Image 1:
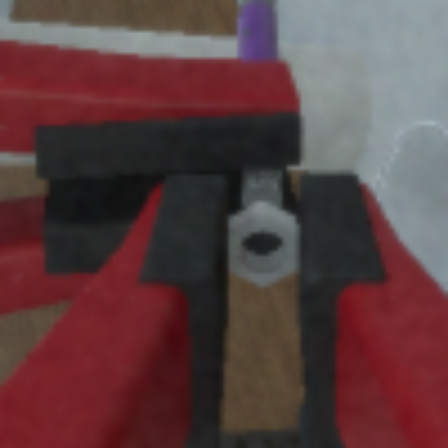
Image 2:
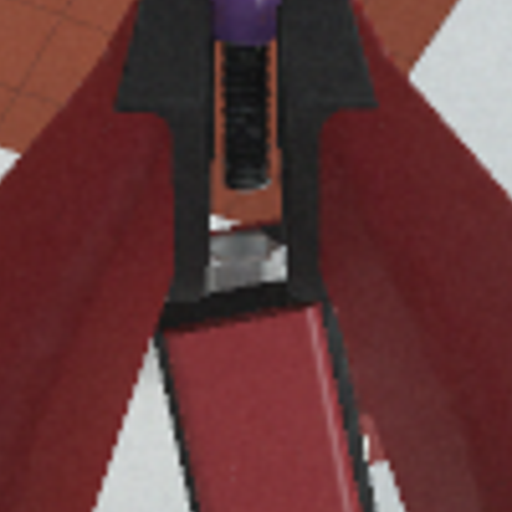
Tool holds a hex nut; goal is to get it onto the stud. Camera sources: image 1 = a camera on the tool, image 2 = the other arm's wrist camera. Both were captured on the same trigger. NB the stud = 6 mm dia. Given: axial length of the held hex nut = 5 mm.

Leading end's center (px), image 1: [262, 234]
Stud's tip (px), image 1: [261, 202]
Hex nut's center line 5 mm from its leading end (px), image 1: [262, 252]
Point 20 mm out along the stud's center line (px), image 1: [263, 274]
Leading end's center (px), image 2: [239, 246]
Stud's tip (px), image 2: [246, 183]
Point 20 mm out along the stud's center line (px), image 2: [247, 342]
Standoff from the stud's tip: 7.9 mm
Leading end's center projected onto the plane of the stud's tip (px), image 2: [238, 183]
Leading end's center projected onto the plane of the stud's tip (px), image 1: [261, 207]
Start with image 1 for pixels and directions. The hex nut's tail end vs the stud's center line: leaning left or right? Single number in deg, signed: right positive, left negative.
0
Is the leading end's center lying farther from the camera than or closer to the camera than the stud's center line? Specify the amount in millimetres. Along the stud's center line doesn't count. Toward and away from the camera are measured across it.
Farther, 0.9 mm
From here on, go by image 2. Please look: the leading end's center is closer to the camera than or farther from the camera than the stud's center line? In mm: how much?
0.0 mm
